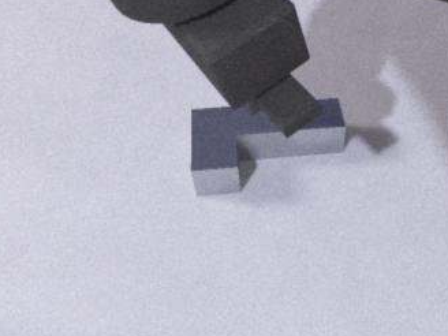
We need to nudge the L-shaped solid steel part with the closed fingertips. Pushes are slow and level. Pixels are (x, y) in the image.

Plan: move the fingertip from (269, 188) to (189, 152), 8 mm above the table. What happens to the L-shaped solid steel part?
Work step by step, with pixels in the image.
In the image, it goes mostly left.
The center of mass is at (257, 138).
The push's line passes below the center of mass.
Pushing left, below the center of mass, turns it clockwise.
Answer: It slides, and turns clockwise by about 55° (seen from above).
